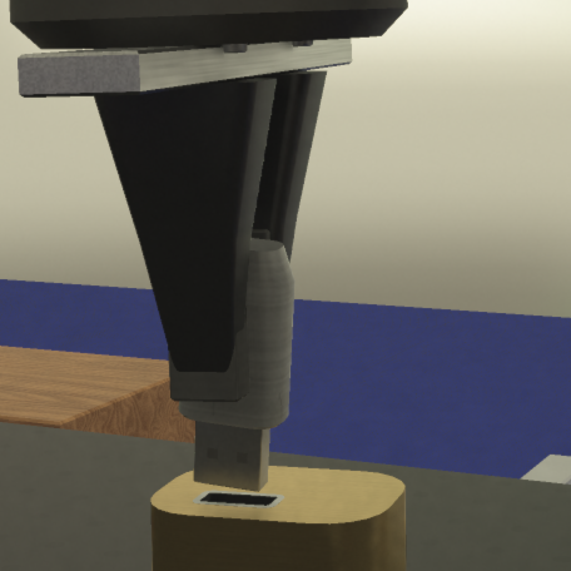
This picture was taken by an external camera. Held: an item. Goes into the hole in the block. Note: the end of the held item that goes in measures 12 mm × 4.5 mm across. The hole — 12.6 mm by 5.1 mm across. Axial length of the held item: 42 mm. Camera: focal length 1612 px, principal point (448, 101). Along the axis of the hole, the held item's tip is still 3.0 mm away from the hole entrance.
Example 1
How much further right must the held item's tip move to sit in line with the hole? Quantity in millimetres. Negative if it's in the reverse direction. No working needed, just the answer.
1.3
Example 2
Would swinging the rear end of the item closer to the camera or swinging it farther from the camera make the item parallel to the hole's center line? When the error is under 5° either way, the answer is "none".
Farther
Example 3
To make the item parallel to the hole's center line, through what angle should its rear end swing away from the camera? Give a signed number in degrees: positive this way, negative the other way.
6
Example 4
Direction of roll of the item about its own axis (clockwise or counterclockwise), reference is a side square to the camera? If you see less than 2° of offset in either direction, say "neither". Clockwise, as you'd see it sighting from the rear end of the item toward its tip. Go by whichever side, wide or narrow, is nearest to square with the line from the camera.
Clockwise
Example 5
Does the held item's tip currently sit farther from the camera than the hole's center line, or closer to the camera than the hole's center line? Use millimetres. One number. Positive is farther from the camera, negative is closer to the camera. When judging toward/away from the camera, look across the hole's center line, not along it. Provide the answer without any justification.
-0.1
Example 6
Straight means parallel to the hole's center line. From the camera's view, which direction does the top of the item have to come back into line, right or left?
Left
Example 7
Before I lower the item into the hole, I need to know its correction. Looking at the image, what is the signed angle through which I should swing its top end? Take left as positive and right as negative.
3°
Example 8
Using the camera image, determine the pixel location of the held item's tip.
(230, 482)
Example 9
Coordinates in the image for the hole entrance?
(238, 499)
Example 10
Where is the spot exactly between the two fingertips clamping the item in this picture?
(229, 384)
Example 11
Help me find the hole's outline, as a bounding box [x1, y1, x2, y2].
[198, 492, 278, 506]
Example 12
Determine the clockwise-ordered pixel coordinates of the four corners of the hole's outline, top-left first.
(198, 501), (209, 492), (278, 497), (268, 506)
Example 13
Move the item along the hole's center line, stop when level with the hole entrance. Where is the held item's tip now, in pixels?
(230, 499)
